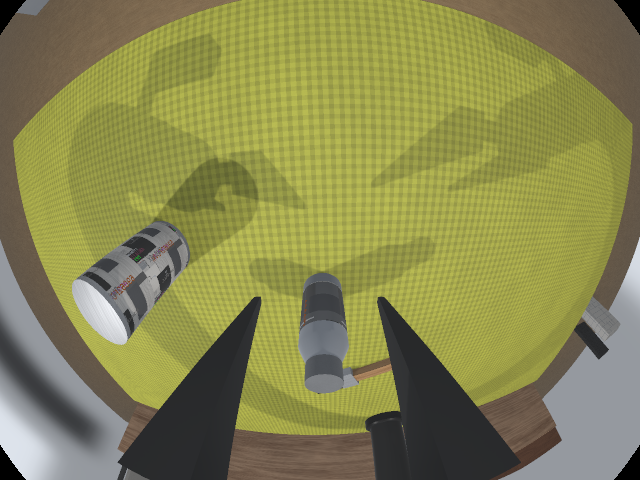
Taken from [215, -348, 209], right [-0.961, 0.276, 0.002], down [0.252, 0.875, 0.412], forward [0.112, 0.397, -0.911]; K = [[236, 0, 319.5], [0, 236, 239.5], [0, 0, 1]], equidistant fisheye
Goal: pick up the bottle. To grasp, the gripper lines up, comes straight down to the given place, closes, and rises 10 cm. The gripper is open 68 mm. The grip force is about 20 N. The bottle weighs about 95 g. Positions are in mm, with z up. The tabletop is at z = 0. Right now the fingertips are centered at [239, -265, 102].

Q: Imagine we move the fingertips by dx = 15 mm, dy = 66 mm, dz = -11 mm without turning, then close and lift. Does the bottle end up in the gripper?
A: Yes.

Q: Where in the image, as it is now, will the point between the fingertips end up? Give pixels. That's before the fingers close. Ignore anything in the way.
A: [324, 356]

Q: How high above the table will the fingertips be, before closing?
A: 91 mm
